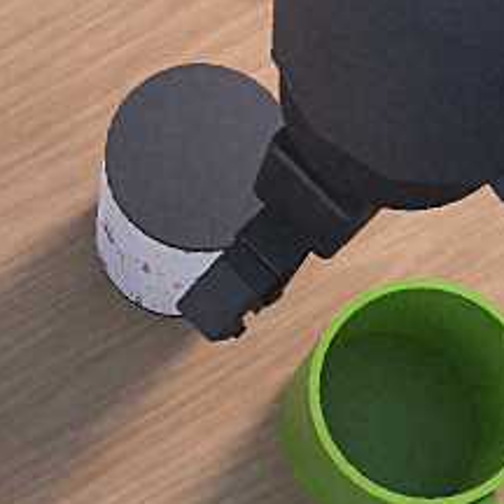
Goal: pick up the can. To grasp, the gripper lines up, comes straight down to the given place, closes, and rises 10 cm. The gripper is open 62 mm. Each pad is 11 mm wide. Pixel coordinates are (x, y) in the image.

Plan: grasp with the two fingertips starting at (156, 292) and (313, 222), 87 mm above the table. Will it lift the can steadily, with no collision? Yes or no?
No
